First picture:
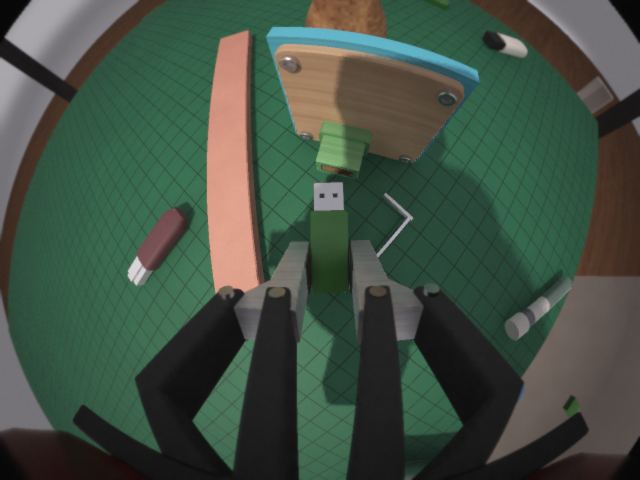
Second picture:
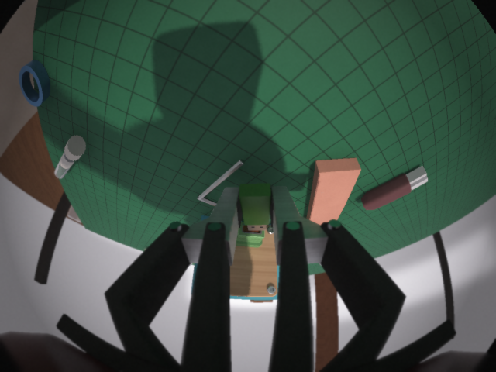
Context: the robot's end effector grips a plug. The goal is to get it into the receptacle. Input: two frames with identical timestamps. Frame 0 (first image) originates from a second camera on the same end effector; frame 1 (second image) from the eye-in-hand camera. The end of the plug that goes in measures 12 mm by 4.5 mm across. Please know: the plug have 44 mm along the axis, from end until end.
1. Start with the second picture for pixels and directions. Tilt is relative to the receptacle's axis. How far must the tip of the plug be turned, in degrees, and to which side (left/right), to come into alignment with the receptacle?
16 degrees, left

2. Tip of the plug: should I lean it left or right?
Left.

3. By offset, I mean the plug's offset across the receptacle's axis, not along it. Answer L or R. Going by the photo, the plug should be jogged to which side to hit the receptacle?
L

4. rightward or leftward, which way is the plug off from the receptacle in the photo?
rightward

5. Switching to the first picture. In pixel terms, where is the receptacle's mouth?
[337, 170]

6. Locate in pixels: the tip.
[328, 183]

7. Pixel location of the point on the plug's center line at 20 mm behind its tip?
[329, 231]

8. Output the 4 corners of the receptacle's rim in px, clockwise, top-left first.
[322, 165], [351, 171], [350, 176], [323, 169]

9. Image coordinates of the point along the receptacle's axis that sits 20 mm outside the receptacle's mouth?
[325, 214]

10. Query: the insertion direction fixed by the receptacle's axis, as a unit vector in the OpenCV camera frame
[0.25, -0.96, 0.07]

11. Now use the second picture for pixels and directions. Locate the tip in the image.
[257, 227]

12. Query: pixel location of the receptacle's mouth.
[252, 229]

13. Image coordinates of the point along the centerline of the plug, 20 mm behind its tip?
[256, 213]

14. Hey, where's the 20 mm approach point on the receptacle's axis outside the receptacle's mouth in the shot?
[259, 217]

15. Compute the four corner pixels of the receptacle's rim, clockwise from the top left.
[243, 225], [260, 226], [260, 233], [243, 231]

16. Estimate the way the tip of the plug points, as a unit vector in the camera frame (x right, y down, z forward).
[0.07, 0.59, 0.80]

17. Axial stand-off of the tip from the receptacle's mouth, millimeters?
7.2 mm

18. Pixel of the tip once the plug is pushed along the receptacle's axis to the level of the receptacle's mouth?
[254, 231]

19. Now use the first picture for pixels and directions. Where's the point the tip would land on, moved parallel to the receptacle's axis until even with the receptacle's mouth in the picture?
[332, 168]

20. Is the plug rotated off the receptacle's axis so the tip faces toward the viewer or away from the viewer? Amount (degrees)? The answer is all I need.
1° away

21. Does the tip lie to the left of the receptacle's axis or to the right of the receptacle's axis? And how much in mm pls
2.1 mm left
